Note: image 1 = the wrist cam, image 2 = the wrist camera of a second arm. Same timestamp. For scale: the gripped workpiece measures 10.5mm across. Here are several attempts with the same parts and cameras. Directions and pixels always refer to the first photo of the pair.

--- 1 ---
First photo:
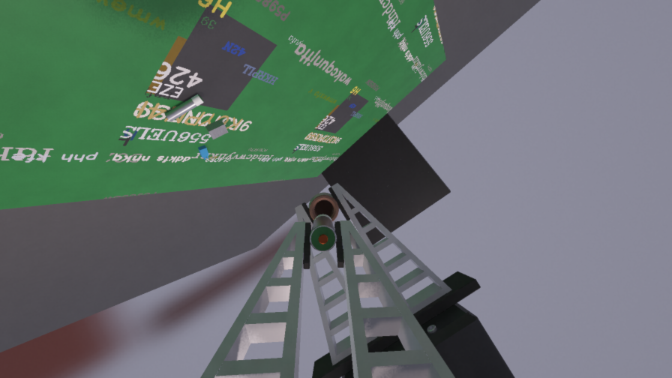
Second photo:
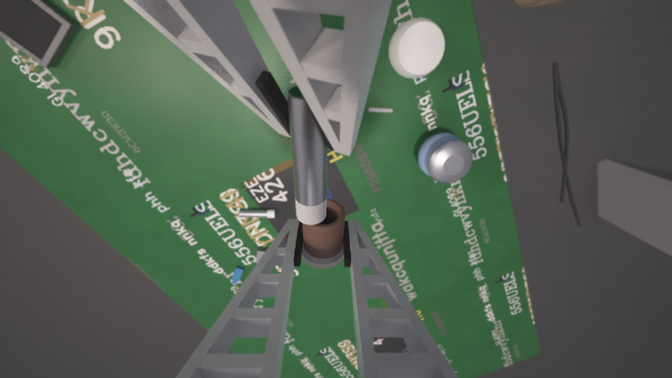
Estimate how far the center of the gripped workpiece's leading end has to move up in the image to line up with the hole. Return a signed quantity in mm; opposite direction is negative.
7.4
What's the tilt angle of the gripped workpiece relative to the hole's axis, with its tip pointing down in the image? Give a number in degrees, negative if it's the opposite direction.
-1
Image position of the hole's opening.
(324, 209)

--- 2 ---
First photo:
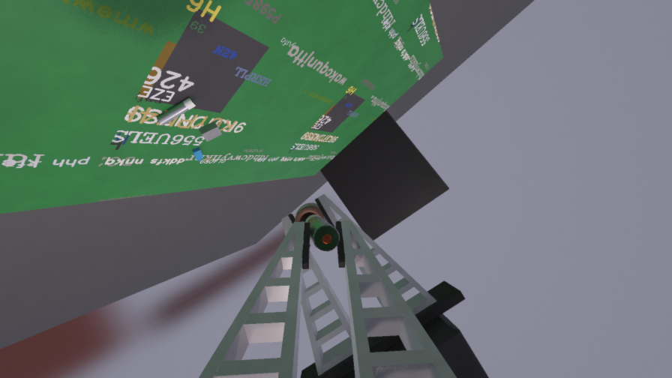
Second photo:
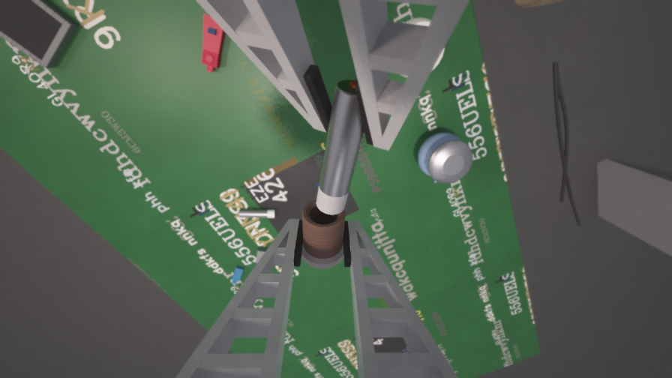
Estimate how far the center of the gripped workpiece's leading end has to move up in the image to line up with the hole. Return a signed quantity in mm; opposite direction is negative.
0.5
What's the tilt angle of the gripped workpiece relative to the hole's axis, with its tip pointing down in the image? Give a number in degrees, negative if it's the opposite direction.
0
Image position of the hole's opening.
(309, 222)

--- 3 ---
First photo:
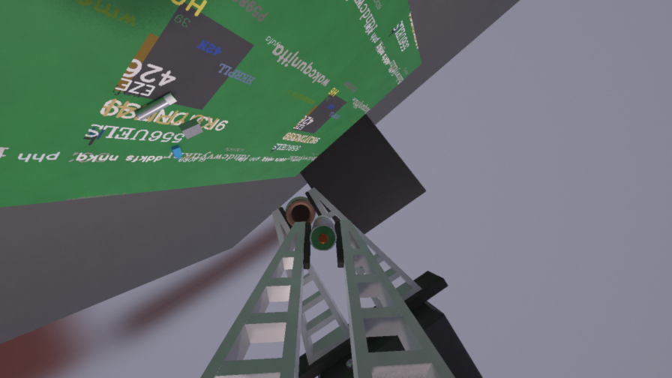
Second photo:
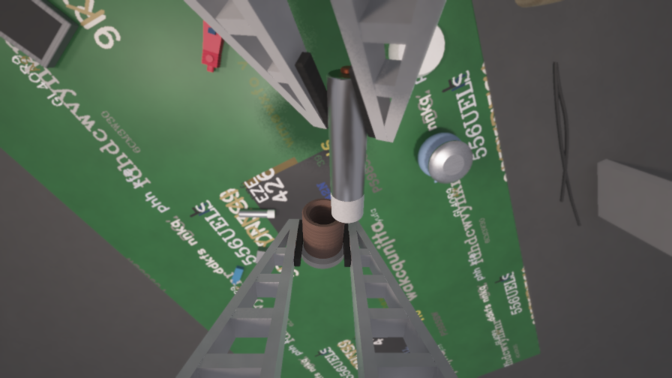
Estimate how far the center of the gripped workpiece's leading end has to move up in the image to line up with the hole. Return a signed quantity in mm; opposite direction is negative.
5.2
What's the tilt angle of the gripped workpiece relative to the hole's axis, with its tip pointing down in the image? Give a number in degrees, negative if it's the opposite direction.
0
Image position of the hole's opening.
(300, 214)
